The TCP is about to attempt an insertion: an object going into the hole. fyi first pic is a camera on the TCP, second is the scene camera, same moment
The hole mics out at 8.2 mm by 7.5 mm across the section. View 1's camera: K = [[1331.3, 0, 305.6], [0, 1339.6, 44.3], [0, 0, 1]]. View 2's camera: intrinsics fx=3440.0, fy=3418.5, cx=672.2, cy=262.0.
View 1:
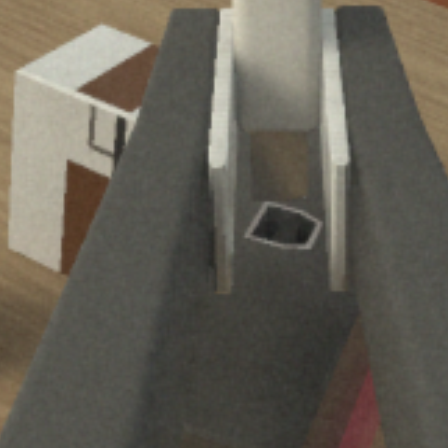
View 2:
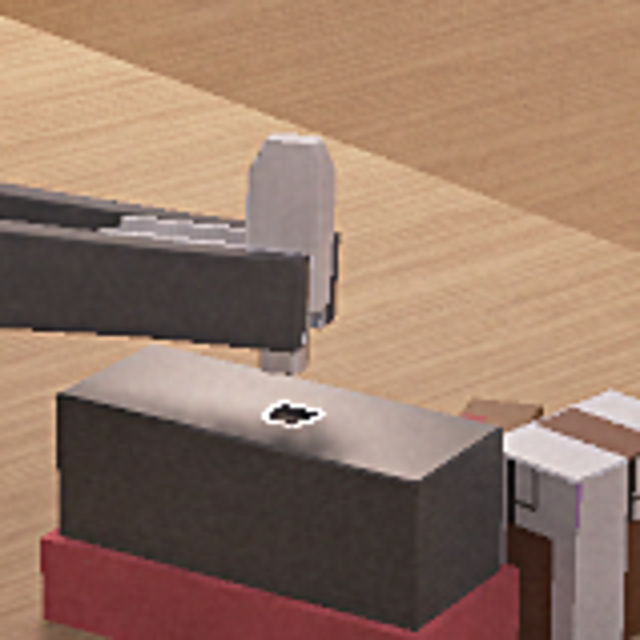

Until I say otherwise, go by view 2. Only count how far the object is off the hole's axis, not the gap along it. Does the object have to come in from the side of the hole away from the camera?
Yes
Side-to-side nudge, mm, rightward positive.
1.7 mm
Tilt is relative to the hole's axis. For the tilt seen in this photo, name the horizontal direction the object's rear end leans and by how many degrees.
Right, 3°
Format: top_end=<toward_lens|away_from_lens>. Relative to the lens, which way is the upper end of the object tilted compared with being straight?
top_end=away_from_lens
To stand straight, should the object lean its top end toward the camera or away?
toward
